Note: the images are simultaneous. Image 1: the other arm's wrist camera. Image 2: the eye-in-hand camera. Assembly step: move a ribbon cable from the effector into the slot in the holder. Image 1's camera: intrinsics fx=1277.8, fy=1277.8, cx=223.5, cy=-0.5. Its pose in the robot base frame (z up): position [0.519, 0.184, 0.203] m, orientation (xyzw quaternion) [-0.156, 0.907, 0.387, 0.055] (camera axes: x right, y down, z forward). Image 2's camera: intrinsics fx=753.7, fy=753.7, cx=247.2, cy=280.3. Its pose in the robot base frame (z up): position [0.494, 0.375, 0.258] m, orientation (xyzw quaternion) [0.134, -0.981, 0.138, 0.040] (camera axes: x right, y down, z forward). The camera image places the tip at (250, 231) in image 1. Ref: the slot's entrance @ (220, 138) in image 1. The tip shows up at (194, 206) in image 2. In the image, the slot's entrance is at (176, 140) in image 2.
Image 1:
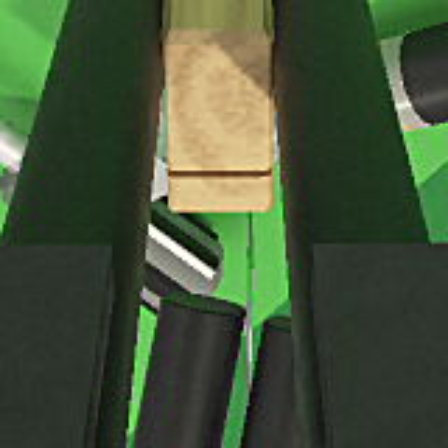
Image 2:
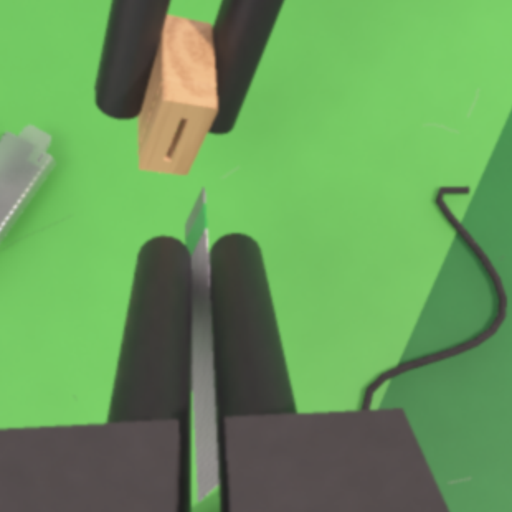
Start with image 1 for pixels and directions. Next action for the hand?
Swing the ribbon cable's rear end 4° away from the camera, pivoting on its tip. Move the ribbon cable 3.7 mm left and 0.7 mm toward the camera. Then push it straight in.

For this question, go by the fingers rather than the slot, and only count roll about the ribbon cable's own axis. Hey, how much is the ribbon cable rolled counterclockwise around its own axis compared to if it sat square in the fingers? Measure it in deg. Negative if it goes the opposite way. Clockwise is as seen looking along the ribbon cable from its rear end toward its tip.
-18
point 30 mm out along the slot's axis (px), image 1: (222, 313)
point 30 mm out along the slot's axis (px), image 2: (179, 264)
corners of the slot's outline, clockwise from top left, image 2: (181, 119), (187, 120), (170, 160), (164, 159)
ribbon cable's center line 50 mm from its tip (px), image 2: (207, 439)
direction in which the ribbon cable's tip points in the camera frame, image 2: [-0.08, -0.87, 0.49]
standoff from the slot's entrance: 15.8 mm
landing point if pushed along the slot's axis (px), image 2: (191, 144)
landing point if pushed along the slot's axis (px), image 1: (251, 135)
